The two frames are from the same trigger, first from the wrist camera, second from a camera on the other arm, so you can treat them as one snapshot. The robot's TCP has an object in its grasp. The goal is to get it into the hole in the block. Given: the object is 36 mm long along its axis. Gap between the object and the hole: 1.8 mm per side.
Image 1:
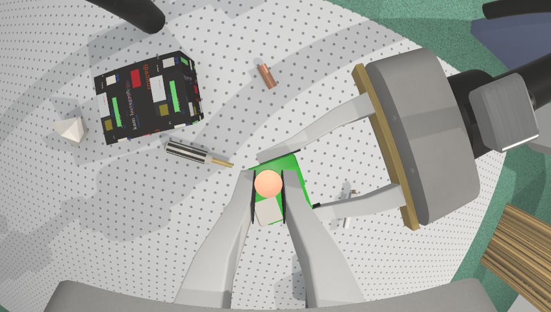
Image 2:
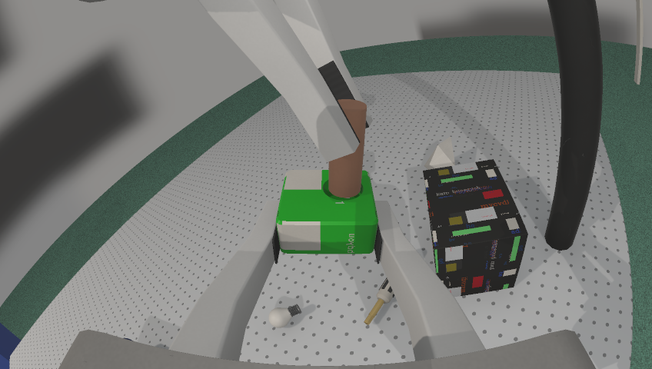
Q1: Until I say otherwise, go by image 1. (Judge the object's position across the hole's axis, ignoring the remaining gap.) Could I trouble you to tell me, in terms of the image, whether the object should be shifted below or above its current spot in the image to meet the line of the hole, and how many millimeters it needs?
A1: Below, 1 mm

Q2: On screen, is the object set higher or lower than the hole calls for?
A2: higher

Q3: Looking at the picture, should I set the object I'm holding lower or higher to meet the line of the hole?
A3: lower
